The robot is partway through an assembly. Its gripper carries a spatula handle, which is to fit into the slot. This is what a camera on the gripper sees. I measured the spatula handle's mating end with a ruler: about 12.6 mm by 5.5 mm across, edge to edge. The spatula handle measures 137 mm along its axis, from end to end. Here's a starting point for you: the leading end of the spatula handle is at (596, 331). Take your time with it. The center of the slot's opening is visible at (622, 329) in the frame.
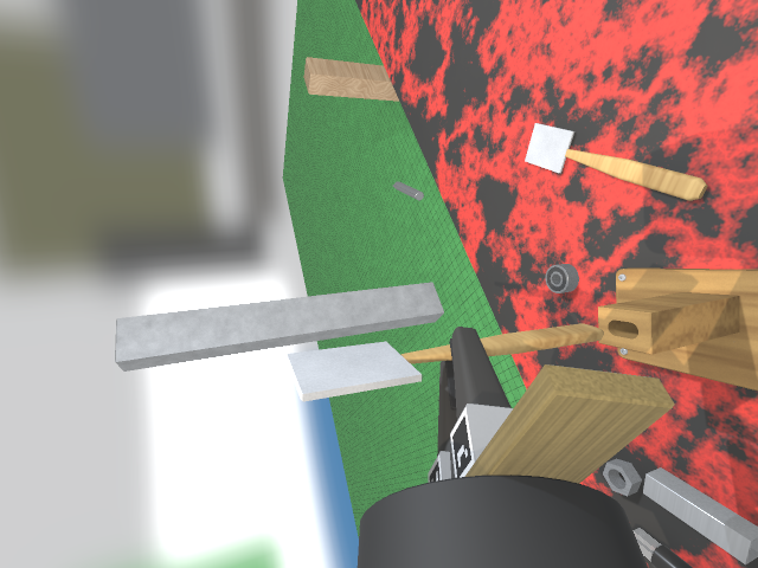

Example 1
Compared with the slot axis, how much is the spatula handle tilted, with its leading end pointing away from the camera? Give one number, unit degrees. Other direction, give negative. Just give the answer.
1

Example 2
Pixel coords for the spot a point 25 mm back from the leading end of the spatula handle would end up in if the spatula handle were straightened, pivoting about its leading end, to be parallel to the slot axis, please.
(554, 339)

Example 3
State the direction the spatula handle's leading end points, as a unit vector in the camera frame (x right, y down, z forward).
[0.93, -0.06, 0.37]

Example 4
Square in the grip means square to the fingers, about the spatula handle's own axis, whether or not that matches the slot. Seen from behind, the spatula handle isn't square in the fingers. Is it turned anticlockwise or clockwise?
anticlockwise

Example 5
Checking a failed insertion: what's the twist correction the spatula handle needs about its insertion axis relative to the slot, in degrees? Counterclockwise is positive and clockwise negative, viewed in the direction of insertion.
10°

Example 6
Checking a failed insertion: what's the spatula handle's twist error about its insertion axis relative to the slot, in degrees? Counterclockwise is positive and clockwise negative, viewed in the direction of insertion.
-10°
